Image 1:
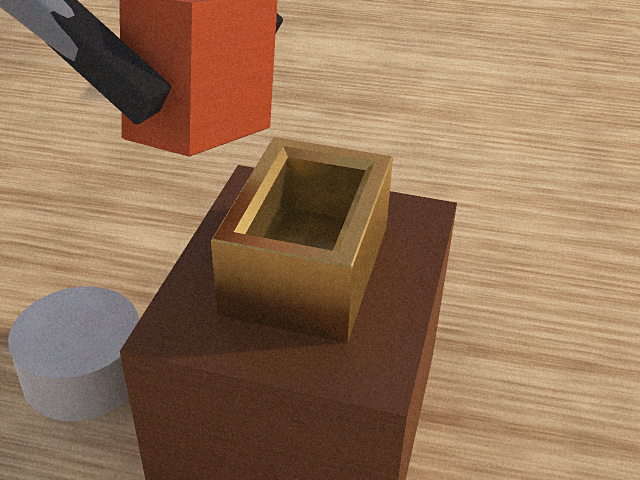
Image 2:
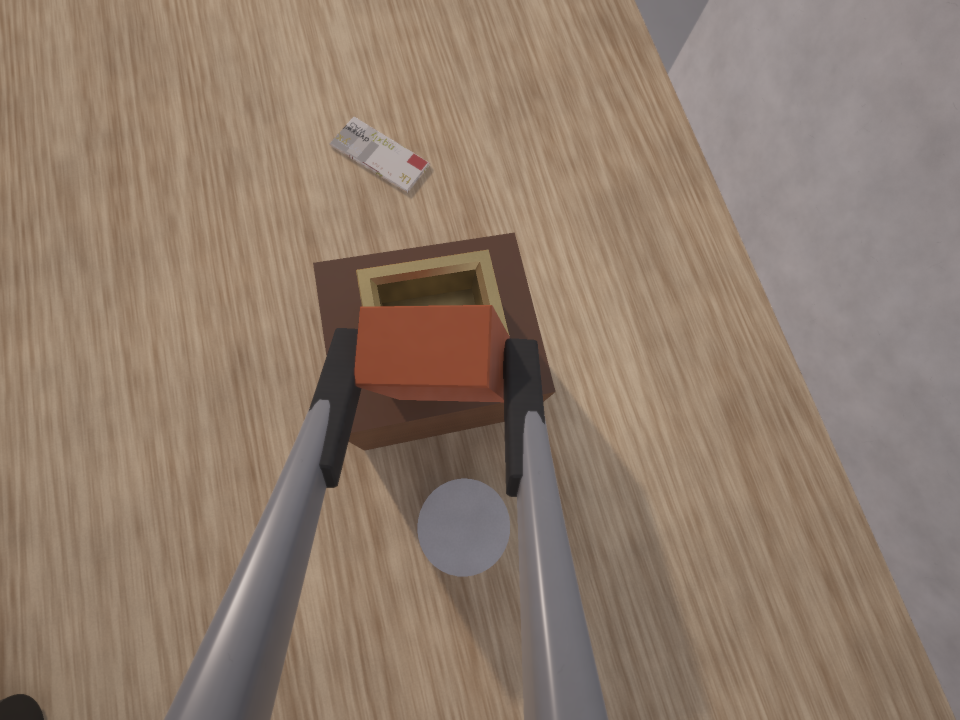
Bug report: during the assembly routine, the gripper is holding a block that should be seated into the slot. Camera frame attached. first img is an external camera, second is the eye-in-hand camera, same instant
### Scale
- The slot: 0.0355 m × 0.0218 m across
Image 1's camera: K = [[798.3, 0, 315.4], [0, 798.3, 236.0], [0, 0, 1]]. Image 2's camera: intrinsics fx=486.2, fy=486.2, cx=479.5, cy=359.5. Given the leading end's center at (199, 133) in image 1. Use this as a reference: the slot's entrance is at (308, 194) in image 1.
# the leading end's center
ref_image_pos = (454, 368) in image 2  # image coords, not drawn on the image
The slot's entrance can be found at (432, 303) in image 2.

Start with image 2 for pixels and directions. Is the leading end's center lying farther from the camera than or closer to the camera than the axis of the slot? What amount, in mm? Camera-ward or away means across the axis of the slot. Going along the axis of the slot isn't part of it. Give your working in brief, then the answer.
Image 2: leading end at (454, 368), slot at (432, 303)
Image 1: leading end at (199, 133), slot at (308, 194)
Let g be the gap along the axis, d the offset away from image 2's camera, and s the offset to the right in image 2
s ≈ 8.2 mm
In image 2 it looks -20.1 mm out along the axis: 0.37 g + 0.93 d - 0.06 s = -20.1
In image 1 it looks 14.6 mm out along the axis: 0.81 g - 0.29 d - 0.51 s = 14.6
Solving: g = 13.7 mm, d = -26.5 mm
Final answer: 26.5 mm closer
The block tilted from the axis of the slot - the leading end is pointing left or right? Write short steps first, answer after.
Leading end at (454, 368)
30 mm back along its center line: (425, 348)
If it were straight, that would be at (458, 339)
The difference has a component of 32.7 px left
At about 4.05 px/mm, that's 32.7 / 4.05 = 8.1 mm
Its top leans asin(8.1 / 30) = 16° that way, so its leading end points right
Final answer: Right
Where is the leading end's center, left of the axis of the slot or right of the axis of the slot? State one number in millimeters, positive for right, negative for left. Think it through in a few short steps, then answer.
Leading end at (454, 368), slot at (432, 303)
Gap along the axis ≈ 13.8 mm
Pushed straight in, it lands at (452, 378)
Its miss has a component of 24.0 px right
Scale that way ≈ 2.94 px/mm
Offset = 24.0 / 2.94 = 8.2 mm
Final answer: 8.2
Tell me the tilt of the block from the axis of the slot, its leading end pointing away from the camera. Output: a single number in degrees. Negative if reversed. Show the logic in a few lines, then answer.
Leading end at (454, 368)
30 mm back along its center line: (425, 348)
If it were straight, that would be at (458, 339)
The difference has a component of 9.3 px closer to the camera
At about 3.86 px/mm, that's 9.3 / 3.86 = 2.4 mm
Its top leans asin(2.4 / 30) = 5° that way, so its leading end points farther from the camera
Final answer: 5
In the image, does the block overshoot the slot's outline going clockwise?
Yes.
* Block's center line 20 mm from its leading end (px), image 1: (201, 52)
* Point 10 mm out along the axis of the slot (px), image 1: (309, 161)
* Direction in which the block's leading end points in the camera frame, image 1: [-0.08, 0.92, 0.39]
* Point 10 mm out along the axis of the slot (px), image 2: (432, 291)
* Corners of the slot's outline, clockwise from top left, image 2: (376, 282), (475, 266), (488, 323), (386, 341)
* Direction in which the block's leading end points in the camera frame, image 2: [0.19, 0.19, 0.97]
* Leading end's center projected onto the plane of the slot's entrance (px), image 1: (203, 179)
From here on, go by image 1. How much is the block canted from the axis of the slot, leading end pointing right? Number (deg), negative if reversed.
-5
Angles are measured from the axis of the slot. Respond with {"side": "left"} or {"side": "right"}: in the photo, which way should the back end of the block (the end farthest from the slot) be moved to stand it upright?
{"side": "left"}
